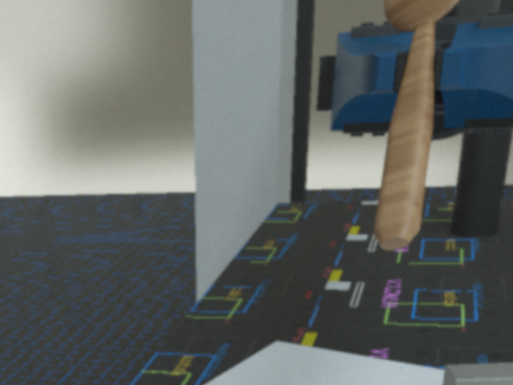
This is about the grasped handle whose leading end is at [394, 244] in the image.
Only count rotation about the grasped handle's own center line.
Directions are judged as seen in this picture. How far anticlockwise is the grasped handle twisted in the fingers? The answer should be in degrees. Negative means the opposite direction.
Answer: +25.6
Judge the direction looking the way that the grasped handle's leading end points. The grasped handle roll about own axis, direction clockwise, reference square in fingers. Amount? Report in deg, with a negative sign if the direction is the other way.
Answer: +25.6
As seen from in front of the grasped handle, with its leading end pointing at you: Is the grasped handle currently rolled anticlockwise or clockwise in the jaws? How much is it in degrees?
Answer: anticlockwise, 25.6°
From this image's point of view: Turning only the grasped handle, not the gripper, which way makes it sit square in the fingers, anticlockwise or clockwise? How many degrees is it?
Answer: clockwise, 25.6°
